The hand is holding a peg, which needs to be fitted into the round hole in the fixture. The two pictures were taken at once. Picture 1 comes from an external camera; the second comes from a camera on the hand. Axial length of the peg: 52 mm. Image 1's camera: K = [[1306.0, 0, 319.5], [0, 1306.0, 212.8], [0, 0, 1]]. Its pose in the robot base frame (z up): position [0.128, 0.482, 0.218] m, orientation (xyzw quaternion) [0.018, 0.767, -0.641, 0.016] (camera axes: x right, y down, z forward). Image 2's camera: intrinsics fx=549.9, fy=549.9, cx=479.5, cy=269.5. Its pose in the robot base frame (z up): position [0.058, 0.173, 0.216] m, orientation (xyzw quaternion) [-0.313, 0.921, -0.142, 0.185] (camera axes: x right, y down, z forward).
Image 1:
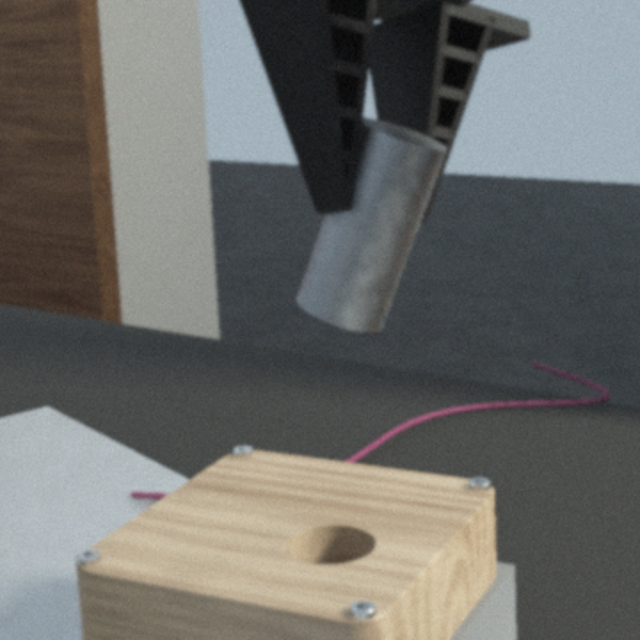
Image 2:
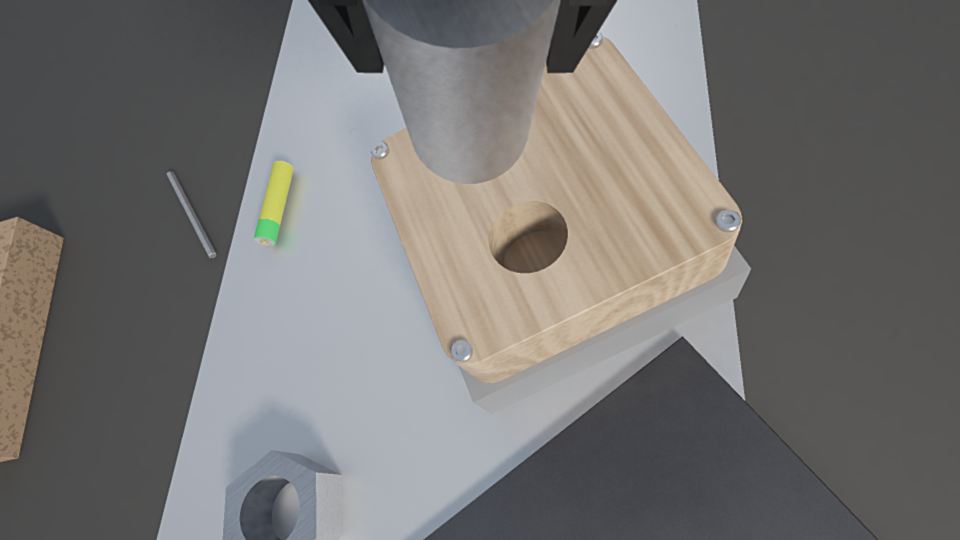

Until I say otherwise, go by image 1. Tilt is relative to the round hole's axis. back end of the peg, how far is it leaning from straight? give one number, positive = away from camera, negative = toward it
-3°
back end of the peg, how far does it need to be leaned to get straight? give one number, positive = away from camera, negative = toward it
+3°
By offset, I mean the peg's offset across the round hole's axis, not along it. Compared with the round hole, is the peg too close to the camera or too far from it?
Too close
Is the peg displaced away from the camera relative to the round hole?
No
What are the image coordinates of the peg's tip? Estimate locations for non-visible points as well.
(339, 313)
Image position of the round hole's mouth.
(330, 544)
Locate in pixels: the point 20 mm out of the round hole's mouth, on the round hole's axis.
(327, 478)
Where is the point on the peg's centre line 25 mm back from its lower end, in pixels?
(369, 229)
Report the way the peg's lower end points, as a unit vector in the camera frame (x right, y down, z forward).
[-0.32, 0.92, 0.21]
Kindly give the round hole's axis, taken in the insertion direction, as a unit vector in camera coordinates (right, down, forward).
[0.05, 0.98, 0.18]
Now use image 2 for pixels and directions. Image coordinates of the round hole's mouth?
(527, 236)
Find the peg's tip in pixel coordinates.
(469, 126)
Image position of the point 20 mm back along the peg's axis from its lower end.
(466, 80)
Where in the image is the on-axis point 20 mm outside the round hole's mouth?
(515, 206)
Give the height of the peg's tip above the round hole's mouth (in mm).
70.2
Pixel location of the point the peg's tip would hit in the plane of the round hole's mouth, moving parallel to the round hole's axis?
(528, 260)
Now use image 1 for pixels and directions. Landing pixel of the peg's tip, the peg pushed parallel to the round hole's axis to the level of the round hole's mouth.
(350, 553)
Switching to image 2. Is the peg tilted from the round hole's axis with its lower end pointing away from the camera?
Yes
